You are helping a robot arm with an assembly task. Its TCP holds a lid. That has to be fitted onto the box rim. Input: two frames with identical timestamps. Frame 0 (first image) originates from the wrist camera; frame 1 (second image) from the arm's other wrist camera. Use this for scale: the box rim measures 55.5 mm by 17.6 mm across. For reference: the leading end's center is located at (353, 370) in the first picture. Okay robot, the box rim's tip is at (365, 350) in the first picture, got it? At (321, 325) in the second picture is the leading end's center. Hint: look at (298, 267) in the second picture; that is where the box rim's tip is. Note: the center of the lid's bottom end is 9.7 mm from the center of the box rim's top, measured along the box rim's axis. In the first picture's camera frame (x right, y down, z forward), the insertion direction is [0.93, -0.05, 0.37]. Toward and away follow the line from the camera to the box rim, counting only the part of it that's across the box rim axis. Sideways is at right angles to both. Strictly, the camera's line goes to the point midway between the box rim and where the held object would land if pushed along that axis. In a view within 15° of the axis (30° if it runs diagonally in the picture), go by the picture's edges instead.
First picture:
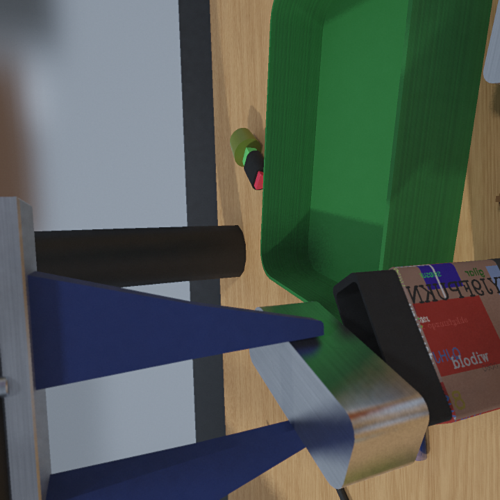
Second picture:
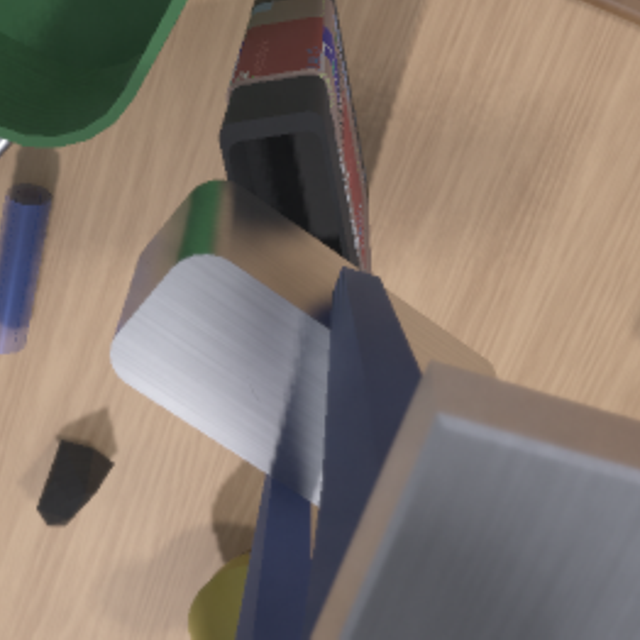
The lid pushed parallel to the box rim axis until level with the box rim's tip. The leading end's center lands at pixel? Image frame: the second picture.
(322, 295)
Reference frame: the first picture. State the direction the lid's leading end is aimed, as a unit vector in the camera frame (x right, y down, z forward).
[0.92, -0.03, 0.40]
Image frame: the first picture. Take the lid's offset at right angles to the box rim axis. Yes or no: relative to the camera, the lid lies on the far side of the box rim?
No
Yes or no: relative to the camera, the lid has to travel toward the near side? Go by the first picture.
No
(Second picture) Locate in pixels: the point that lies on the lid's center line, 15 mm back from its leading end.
(322, 380)
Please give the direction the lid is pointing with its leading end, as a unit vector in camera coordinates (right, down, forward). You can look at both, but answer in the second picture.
[-0.01, -0.31, 0.95]
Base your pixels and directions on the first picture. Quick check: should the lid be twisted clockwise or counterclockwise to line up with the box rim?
clockwise
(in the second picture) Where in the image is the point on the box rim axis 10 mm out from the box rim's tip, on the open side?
(296, 298)
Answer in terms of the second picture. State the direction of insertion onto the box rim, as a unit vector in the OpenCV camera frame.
[0.02, -0.31, 0.95]
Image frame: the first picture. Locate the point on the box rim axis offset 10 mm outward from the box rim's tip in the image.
(342, 354)
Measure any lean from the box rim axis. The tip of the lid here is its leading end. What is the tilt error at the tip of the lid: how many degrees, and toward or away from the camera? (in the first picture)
2° away from the camera
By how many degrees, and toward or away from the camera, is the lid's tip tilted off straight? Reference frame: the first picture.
2 degrees, away from the camera.
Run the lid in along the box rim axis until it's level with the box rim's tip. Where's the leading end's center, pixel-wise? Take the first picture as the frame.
(376, 365)
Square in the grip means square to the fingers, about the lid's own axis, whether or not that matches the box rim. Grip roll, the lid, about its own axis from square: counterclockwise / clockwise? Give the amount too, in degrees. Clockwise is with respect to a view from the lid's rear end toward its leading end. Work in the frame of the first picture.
20 degrees clockwise
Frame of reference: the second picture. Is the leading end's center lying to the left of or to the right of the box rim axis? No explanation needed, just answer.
Right
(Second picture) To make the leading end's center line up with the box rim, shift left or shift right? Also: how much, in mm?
4.3 mm left
